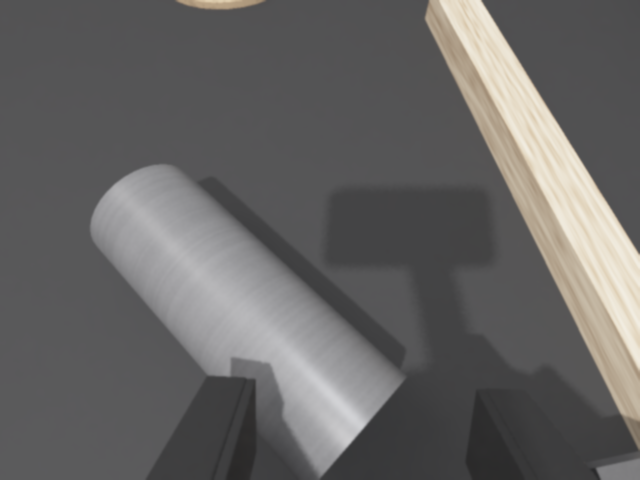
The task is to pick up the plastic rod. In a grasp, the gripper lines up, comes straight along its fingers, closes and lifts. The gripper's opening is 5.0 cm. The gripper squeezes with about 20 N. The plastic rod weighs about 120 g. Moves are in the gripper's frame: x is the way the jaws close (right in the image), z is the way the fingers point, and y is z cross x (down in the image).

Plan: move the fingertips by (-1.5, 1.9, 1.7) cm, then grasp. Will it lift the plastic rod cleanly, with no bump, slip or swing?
No.

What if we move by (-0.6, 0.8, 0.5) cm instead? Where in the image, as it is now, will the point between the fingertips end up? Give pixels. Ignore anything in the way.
(334, 432)
